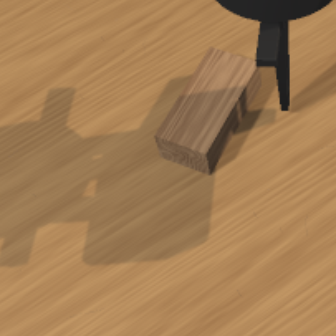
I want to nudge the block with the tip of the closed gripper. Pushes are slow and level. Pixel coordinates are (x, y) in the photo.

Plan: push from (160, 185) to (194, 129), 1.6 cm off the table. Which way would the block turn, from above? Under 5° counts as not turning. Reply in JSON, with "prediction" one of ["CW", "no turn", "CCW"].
{"prediction": "no turn"}
